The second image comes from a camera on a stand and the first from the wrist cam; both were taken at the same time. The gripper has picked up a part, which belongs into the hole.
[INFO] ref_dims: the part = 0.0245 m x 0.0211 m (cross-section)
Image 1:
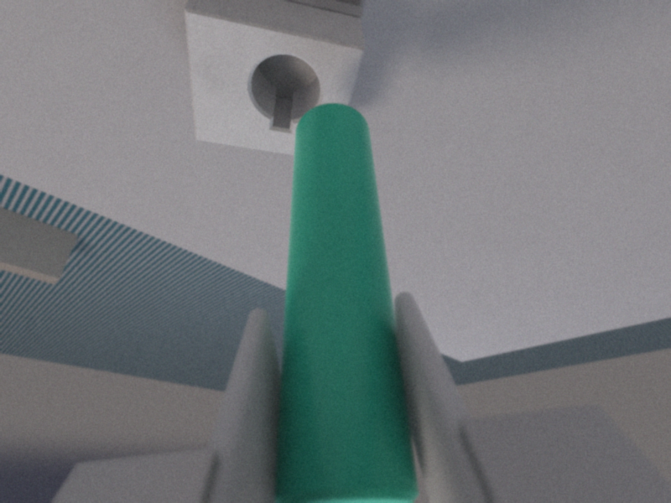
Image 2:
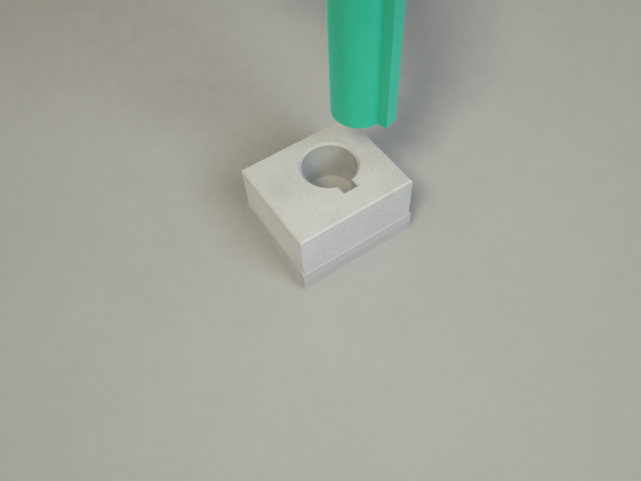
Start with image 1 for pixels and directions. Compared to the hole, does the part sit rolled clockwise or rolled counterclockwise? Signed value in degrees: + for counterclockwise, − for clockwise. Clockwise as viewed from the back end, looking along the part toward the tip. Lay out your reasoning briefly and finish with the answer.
Across its tip, its midline runs from [299, 137] to [365, 132]
Matched to the hole, that would run from [299, 129] to [364, 140]
So it's rolled about 17° counterclockwise
Answer: 17
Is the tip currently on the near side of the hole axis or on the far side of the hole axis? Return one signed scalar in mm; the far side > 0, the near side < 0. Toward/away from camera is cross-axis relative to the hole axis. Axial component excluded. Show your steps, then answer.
Image 1: tip at [332, 134], hole at [285, 91]
Image 2: tip at [359, 109], hole at [329, 164]
Let g be the gap along the axis, d the offset away from image 1's camera, and s the offset to the right in image 1
s ≈ 14.2 mm
In image 1 it looks 9.5 mm out along the axis: 0.5 g + 0.86 d - 0.09 s = 9.5
In image 2 it looks 19.0 mm out along the axis: 0.67 g - 0.57 d + 0.48 s = 19.0
Solving: g = 19.3 mm, d = 1.3 mm
Answer: 1.3
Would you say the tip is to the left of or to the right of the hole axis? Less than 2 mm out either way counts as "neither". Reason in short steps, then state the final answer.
Tip at [332, 134], hole at [285, 91]
Gap along the axis ≈ 19.4 mm
Pushed straight in, it lands at [331, 97]
Its miss has a component of 45.5 px right
Scale that way ≈ 3.21 px/mm
Offset = 45.5 / 3.21 = 14.2 mm
Answer: right
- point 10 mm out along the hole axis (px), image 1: [284, 109]
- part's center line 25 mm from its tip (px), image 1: [334, 196]
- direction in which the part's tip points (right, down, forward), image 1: [-0.03, -0.79, 0.61]
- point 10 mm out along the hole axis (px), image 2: [328, 145]
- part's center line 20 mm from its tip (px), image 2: [360, 64]
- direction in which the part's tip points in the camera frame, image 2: [0.04, 0.57, 0.82]
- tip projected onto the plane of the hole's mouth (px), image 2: [358, 146]
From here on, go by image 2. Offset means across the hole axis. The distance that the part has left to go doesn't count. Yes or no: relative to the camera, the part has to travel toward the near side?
Yes
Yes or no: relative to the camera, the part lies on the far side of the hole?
Yes
